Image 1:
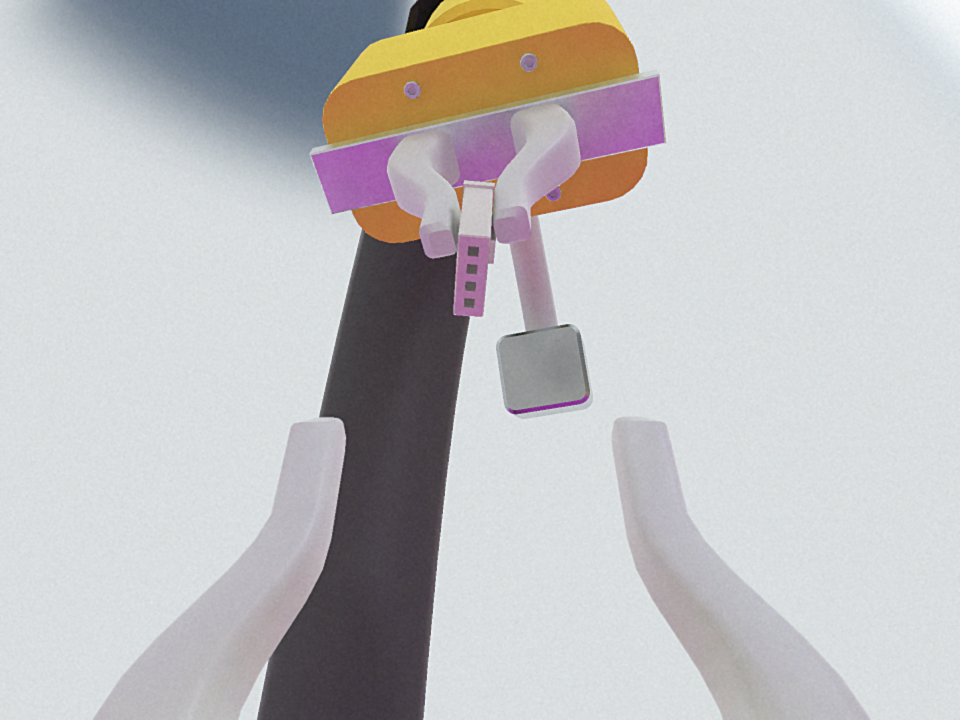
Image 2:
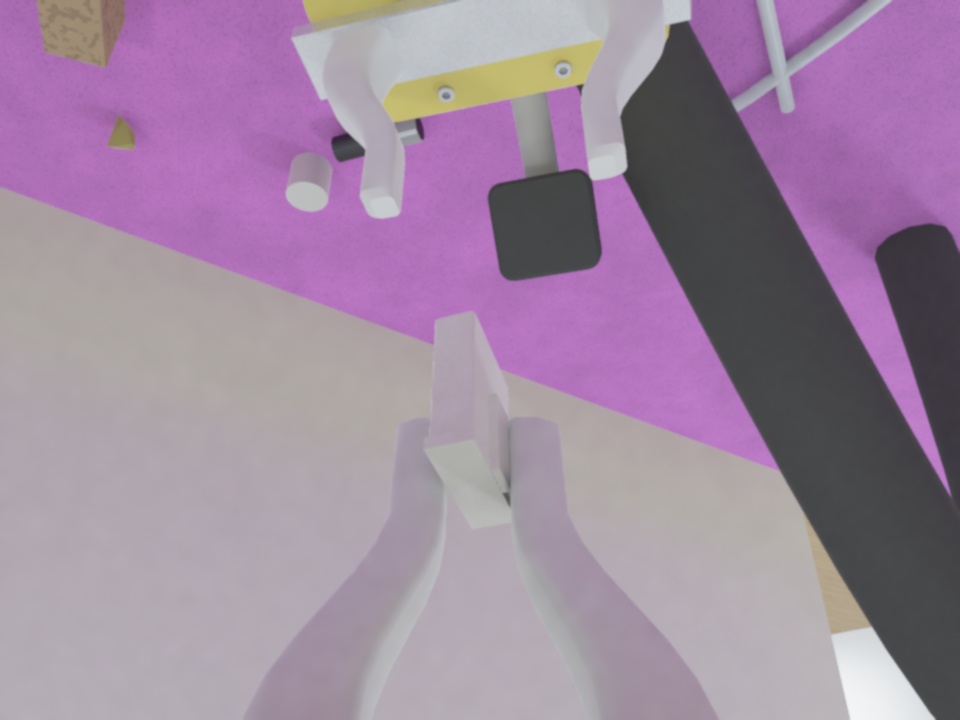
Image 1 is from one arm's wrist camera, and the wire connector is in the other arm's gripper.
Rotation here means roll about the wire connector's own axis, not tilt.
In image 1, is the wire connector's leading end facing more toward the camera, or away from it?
Toward
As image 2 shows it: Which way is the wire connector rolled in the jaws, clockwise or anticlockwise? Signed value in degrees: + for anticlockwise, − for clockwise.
+18
